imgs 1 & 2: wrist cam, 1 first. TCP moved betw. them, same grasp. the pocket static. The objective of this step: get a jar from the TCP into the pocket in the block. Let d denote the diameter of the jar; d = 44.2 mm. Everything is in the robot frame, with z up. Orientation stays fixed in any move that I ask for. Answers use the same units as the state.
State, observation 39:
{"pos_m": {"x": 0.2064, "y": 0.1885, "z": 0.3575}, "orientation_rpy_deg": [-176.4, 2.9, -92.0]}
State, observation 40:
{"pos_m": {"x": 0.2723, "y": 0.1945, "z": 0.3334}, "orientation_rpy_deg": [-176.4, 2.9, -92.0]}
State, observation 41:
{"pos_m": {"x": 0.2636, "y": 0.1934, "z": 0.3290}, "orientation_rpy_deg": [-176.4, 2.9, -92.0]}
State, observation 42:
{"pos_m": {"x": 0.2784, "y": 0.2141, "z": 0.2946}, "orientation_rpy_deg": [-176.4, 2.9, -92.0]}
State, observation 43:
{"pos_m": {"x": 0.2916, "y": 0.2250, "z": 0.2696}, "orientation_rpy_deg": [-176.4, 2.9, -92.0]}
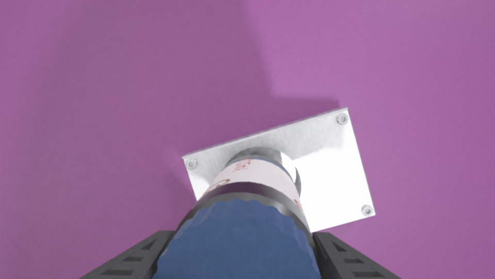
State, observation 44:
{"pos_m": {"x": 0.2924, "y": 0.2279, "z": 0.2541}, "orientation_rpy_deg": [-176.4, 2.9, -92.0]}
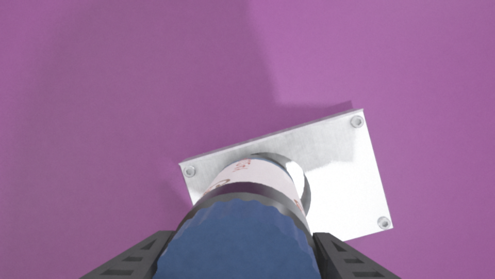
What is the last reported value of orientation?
[-176.4, 2.9, -92.0]
